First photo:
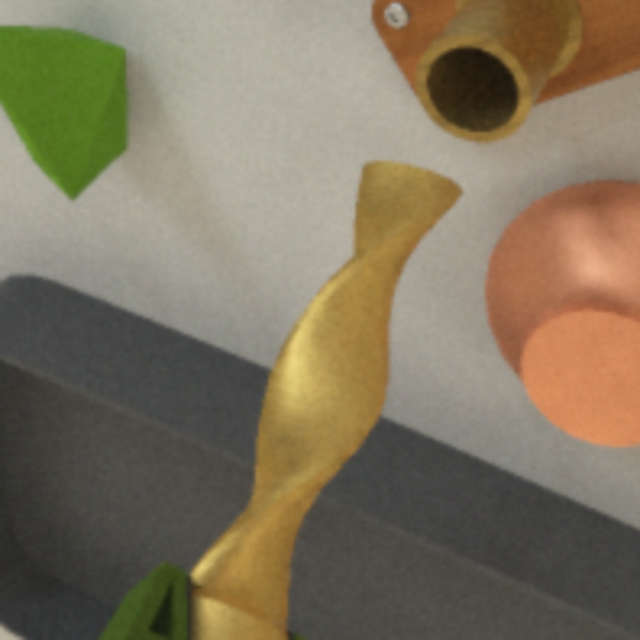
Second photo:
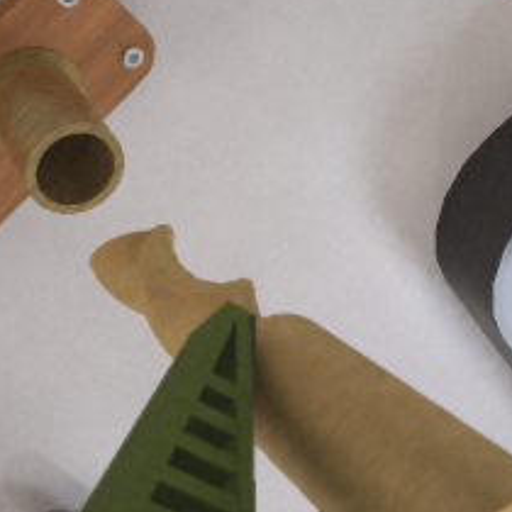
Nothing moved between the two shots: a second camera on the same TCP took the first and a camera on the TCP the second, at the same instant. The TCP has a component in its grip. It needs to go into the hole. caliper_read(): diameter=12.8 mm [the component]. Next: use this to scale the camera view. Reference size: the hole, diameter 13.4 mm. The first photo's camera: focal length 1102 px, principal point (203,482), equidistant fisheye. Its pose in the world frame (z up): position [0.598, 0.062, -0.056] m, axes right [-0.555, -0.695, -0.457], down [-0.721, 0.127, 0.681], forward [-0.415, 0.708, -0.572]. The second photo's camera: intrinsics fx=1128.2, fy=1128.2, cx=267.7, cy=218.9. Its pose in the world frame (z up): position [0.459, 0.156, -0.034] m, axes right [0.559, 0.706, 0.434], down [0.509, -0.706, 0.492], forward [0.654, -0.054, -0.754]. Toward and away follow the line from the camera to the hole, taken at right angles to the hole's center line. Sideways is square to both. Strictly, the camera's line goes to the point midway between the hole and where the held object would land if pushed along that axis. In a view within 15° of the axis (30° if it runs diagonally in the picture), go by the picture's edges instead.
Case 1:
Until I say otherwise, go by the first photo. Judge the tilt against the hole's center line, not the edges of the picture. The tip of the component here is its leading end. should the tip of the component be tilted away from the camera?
yes
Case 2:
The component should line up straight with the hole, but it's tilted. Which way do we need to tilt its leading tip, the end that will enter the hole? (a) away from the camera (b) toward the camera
a
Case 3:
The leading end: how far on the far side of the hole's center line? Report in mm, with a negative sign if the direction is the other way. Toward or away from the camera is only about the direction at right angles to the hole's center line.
0.0
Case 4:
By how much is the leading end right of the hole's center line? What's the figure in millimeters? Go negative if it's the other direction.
0.0
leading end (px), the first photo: (412,179)
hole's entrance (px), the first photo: (472,90)
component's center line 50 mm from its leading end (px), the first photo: (259,553)
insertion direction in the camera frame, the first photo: [0.46, -0.68, 0.57]
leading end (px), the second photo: (130,252)
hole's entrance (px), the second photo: (75,169)
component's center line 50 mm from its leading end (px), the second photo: (251,352)
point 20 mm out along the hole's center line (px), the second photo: (116,231)
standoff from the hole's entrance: 26.1 mm
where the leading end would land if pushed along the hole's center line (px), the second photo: (76,169)
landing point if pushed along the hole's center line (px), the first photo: (472,90)
